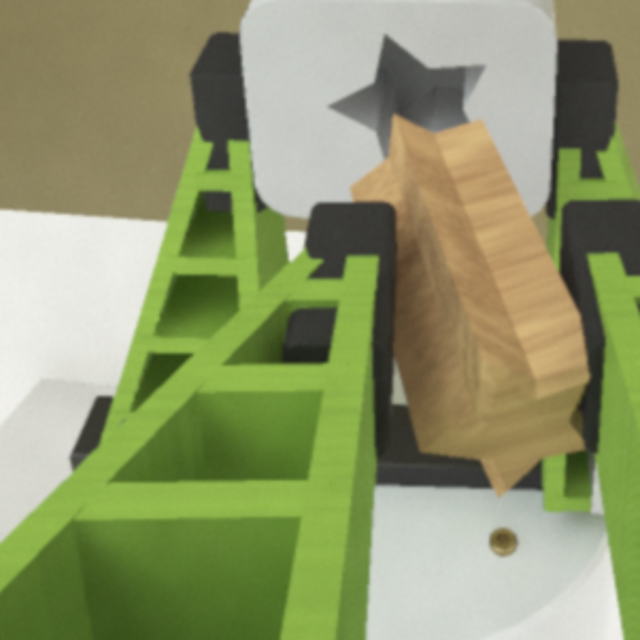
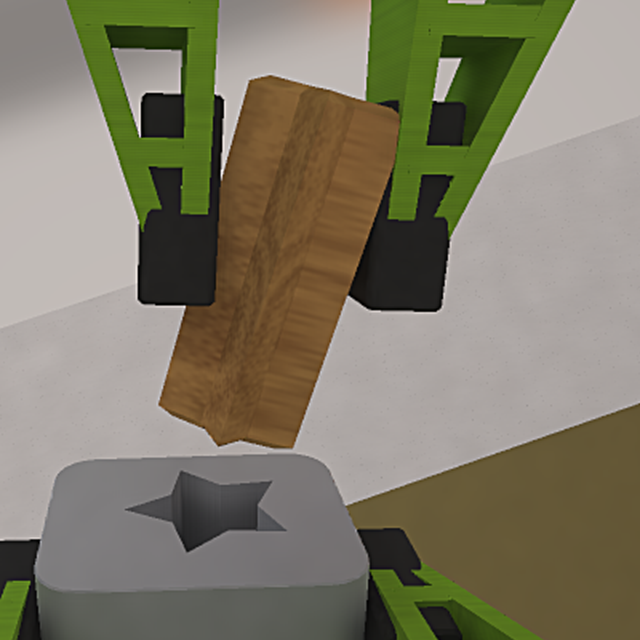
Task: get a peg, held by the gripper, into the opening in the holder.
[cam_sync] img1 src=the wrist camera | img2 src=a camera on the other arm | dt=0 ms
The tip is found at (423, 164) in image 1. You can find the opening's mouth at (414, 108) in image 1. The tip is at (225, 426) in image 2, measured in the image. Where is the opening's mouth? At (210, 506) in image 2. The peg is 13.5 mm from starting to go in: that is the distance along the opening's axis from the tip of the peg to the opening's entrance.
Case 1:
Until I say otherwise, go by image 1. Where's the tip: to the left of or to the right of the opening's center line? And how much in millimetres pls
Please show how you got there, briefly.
Tip at (423, 164), opening at (414, 108)
Gap along the axis ≈ 13.5 mm
Pushed straight in, it lands at (429, 111)
Its miss has a component of 15.9 px to the right
Scale that way ≈ 6.86 px/mm
Offset = 15.9 / 6.86 = 2.3 mm
Answer: right, 2.3 mm
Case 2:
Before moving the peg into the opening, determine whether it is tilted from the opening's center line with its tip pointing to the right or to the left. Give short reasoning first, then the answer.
Tip at (423, 164)
30 mm back along its center line: (481, 317)
If it were straight, that would be at (405, 321)
The difference has a component of 75.6 px to the right
At about 9.05 px/mm, that's 75.6 / 9.05 = 8.4 mm
Its tail end leans asin(8.4 / 30) = 16° that way, so its tip points to the left
Answer: left
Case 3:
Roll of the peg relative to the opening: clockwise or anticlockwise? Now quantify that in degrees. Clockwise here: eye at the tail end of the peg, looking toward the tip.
anticlockwise, 6°
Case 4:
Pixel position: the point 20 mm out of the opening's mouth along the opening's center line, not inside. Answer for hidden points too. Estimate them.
(402, 190)
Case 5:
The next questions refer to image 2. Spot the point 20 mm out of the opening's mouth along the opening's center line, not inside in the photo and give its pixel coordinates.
(209, 382)
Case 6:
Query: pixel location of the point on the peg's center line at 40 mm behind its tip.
(314, 145)
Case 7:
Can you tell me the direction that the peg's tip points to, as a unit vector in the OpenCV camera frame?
[-0.25, 0.90, 0.36]
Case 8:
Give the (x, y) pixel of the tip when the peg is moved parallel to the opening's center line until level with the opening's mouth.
(225, 508)
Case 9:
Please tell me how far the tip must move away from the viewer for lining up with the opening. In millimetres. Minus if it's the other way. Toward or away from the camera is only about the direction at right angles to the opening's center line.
+0.3
